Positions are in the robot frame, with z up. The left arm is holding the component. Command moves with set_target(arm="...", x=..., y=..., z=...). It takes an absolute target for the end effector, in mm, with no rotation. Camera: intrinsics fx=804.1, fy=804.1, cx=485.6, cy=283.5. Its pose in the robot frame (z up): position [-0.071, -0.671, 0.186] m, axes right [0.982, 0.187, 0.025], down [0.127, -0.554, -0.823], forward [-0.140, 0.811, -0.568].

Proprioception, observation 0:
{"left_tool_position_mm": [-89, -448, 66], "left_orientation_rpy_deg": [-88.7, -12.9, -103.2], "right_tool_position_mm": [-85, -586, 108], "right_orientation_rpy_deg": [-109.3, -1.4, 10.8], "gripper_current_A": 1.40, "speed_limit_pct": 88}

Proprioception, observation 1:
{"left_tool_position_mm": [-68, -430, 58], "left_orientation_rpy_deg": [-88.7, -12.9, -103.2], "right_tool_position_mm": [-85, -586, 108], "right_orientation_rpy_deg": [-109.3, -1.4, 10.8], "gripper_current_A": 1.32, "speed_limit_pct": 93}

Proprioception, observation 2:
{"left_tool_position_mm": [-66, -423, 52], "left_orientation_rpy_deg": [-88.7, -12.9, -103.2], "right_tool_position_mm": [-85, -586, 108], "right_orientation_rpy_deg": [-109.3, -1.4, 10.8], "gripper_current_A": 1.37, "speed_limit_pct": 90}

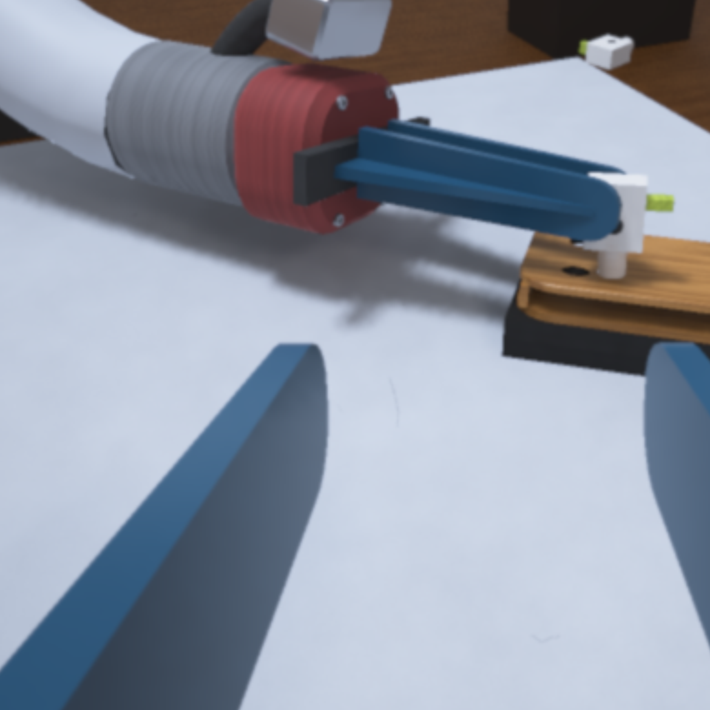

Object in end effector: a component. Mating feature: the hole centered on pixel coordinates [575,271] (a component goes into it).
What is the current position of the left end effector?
[-66, -423, 52]

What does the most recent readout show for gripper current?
1.37 A
